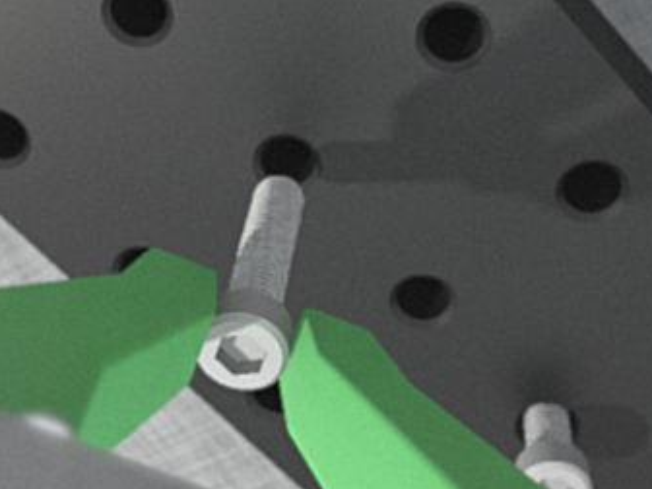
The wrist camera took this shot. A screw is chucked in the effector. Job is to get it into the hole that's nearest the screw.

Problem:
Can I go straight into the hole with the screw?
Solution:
Yes. It's lined up and straight, so guide it straight in.
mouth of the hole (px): (286, 164)
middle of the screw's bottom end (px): (279, 196)
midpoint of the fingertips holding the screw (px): (248, 325)
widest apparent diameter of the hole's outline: 56 px
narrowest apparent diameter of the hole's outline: 49 px
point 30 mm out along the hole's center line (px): (263, 263)
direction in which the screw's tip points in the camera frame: [0.15, -0.49, 0.86]
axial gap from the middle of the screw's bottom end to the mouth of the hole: 11.1 mm
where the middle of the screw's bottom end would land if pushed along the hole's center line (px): (287, 163)
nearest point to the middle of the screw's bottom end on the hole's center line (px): (278, 197)
